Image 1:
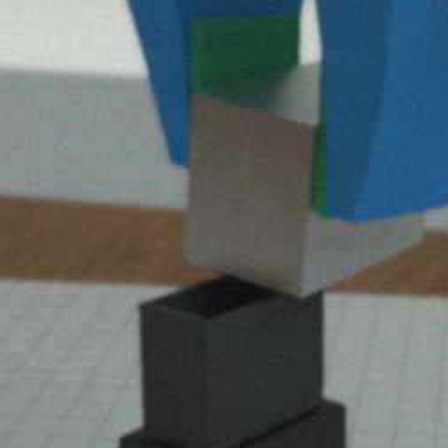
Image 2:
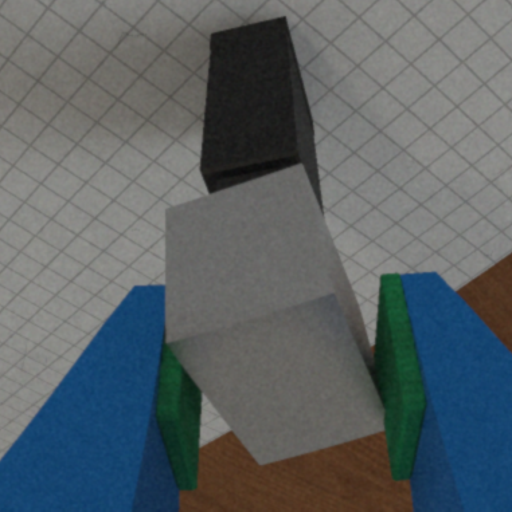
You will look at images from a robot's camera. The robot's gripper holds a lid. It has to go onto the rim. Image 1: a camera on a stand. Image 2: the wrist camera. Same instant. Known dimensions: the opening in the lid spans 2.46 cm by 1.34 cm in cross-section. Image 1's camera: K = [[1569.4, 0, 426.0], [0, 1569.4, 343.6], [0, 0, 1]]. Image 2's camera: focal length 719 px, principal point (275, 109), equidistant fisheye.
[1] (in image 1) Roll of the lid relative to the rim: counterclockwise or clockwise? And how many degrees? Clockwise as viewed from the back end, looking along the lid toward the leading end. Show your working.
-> Across its leading end, its midline runs from (252, 234) to (365, 269)
Matched to the rim, that would run from (256, 233) to (361, 271)
So it's rolled about 5° counterclockwise
So: 5° counterclockwise
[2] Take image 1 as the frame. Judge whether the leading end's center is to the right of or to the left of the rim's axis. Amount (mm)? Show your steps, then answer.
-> Leading end at (307, 251), rim at (234, 291)
Gap along the axis ≈ 3.1 mm
Pushed straight on, it lands at (307, 273)
Its miss has a component of 73.8 px right
Scale that way ≈ 7.59 px/mm
Offset = 73.8 / 7.59 = 9.7 mm
So: 9.7 mm right
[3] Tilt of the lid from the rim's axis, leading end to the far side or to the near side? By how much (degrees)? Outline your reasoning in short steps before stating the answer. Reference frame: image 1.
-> Leading end at (307, 251)
10 mm back along its center line: (313, 180)
If it were straight, that would be at (308, 179)
The difference has a component of 1.1 px to the near side
At about 1.93 px/mm, that's 1.1 / 1.93 = 0.6 mm
Its back end leans asin(0.6 / 10) = 3° that way, so its leading end points to the far side
So: 3° to the far side
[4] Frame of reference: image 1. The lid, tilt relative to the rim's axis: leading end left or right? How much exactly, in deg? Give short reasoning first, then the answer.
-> Leading end at (307, 251)
10 mm back along its center line: (313, 180)
If it were straight, that would be at (308, 179)
The difference has a component of 5.1 px right
At about 7.61 px/mm, that's 5.1 / 7.61 = 0.7 mm
Its back end leans asin(0.7 / 10) = 4° that way, so its leading end points left
So: 4° left
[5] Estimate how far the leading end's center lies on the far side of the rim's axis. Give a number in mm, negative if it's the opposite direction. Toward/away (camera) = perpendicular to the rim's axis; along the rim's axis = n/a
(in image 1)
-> 7.3
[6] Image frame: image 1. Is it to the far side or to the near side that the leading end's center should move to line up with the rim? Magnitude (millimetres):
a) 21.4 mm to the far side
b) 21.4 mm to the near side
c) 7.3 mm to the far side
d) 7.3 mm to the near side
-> d
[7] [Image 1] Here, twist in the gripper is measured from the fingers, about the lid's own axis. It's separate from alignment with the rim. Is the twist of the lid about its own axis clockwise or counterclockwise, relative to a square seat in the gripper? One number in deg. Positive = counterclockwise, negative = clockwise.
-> 16
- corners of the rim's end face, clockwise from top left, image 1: (138, 303), (258, 262), (324, 279), (206, 323)
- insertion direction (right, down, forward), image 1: [-0.03, 0.94, 0.35]
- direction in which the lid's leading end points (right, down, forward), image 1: [-0.10, 0.91, 0.40]
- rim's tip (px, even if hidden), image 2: (271, 301)
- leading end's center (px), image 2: (270, 261)
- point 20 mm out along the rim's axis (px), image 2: (275, 411)
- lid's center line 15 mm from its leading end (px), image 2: (283, 345)
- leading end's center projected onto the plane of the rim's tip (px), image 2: (269, 245)
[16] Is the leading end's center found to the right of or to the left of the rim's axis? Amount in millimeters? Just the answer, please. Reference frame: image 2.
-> 0.0 mm
